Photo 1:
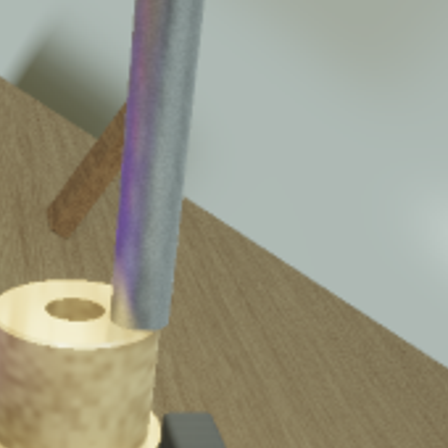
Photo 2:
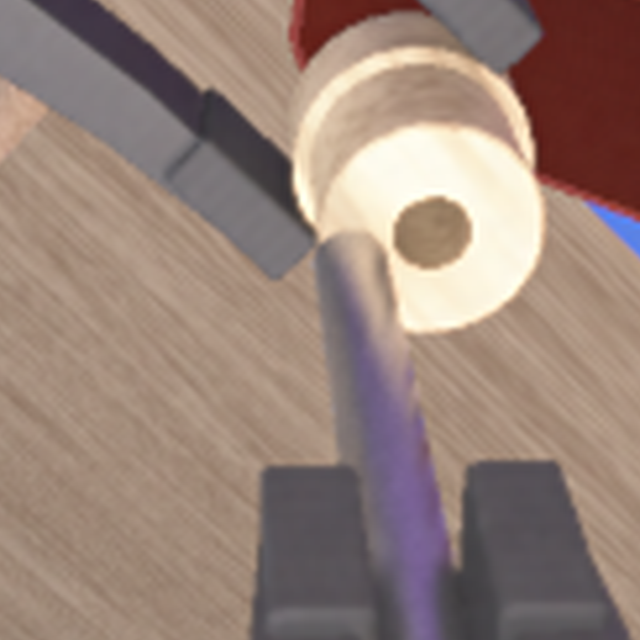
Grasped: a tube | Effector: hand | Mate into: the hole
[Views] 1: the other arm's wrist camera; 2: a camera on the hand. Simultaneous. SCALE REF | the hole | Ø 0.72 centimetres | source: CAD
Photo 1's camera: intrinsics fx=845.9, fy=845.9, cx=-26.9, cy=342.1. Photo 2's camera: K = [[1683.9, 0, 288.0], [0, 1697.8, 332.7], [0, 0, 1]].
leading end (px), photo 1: (138,319)
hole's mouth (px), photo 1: (74,309)
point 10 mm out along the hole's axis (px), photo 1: (79,228)
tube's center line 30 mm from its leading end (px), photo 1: (165,44)
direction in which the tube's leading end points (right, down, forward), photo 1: [-0.01, 0.91, 0.42]
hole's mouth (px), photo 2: (432,233)
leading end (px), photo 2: (350,263)
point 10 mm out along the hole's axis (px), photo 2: (447,284)
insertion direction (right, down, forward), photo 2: [-0.04, -0.48, 0.88]
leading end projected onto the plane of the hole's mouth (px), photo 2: (350,262)
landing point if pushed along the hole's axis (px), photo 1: (138,320)
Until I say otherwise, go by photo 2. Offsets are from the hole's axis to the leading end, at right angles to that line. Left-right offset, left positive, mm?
7.7 mm
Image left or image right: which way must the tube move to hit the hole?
Image right
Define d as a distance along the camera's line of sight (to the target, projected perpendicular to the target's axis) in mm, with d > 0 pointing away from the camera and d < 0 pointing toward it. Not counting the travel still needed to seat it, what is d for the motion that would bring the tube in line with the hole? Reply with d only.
-1.0
